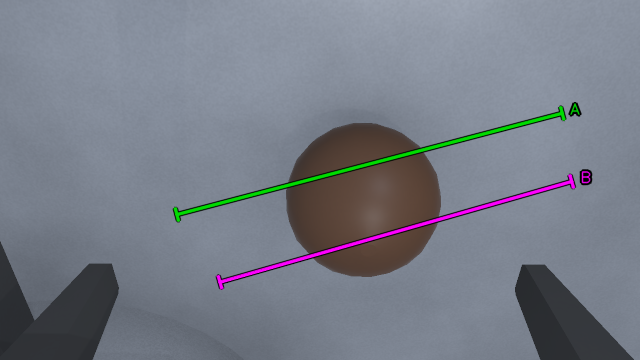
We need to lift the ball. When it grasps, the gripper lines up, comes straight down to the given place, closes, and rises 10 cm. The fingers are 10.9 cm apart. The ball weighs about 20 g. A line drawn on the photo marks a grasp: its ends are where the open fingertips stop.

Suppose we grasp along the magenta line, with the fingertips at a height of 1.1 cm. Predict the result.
It slips out as the fingers close.
